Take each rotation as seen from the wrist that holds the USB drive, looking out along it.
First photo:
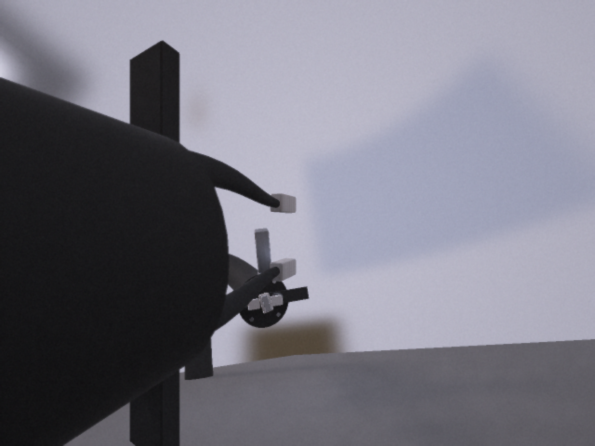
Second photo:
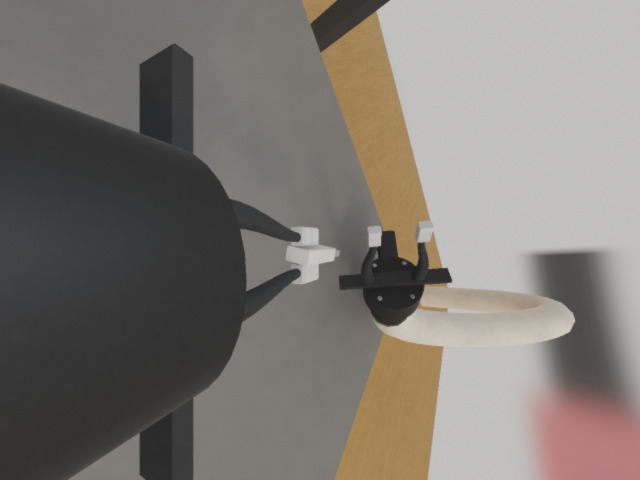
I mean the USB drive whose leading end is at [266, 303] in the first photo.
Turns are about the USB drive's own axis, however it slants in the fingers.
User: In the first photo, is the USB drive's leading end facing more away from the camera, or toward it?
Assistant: toward

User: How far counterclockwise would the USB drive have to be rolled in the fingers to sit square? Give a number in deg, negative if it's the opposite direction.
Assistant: 11.3

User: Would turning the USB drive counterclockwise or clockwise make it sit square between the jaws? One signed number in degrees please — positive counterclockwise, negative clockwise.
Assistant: 11.3
